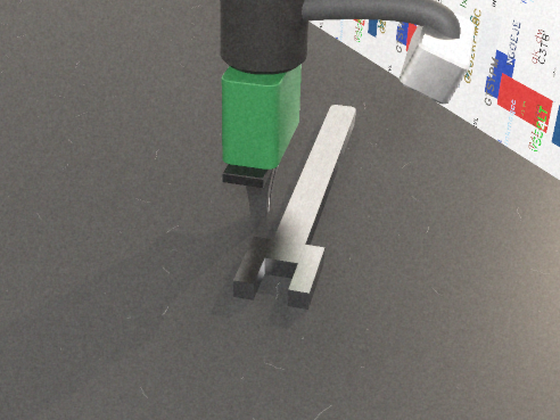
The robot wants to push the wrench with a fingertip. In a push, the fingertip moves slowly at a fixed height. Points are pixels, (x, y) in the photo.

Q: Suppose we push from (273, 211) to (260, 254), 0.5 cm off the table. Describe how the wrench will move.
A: It slides along with almost no turn.
